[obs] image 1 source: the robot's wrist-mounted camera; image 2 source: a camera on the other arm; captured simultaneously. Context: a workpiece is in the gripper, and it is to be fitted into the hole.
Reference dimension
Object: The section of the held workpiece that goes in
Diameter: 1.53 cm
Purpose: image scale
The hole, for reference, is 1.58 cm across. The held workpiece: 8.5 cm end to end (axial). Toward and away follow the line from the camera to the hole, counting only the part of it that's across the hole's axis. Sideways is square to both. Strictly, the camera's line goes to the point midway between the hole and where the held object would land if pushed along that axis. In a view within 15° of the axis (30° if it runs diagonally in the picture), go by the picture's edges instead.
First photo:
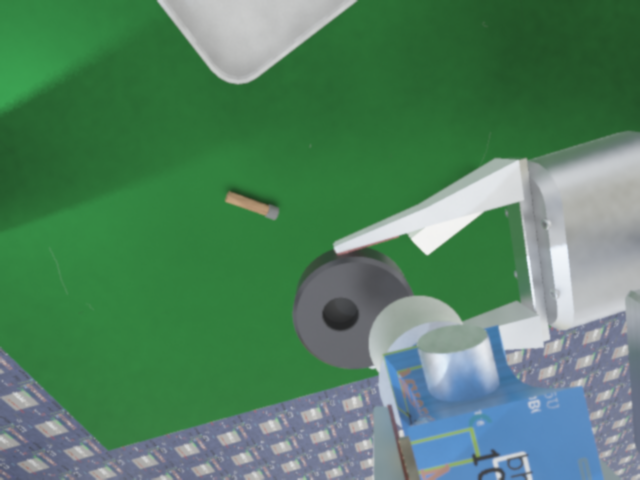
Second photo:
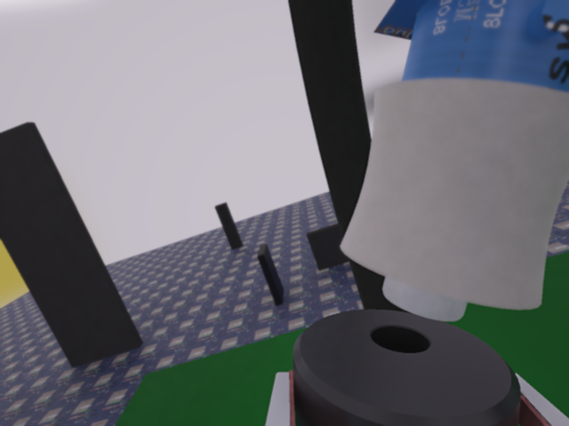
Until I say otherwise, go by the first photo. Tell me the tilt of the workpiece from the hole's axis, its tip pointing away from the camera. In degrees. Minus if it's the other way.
11

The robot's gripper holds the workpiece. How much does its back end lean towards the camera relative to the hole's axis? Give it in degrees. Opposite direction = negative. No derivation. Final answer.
11

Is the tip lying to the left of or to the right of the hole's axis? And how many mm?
right, 27 mm

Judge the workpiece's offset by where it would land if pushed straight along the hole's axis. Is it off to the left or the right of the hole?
right
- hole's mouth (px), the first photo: (340, 314)
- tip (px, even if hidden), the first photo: (413, 336)
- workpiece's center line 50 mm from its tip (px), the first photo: (453, 402)
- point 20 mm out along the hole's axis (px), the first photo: (342, 338)
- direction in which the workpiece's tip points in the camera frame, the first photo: [0.03, -0.09, 1.00]
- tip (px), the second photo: (420, 303)
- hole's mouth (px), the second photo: (399, 337)
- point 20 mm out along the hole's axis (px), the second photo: (402, 269)
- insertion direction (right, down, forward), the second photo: [0.00, 0.99, 0.12]
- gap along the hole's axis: 21 mm
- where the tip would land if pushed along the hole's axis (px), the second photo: (415, 400)
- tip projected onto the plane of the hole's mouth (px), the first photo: (402, 311)
